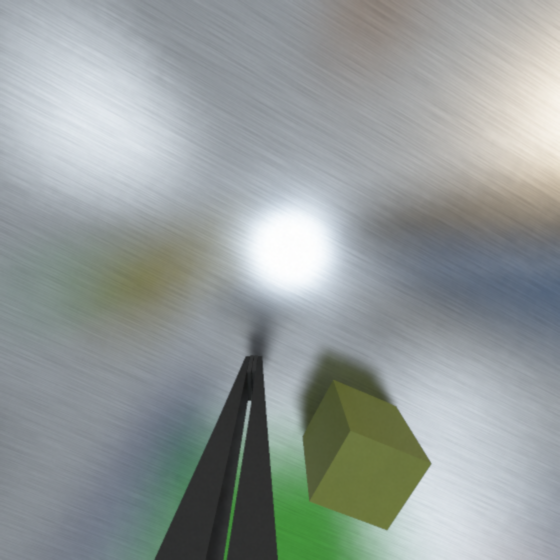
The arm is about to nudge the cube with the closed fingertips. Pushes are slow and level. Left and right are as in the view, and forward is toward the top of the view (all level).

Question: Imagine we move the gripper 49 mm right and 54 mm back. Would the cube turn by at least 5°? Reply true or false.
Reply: true

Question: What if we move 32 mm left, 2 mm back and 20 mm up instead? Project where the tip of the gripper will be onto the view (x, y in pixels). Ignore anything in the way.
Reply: (185, 393)
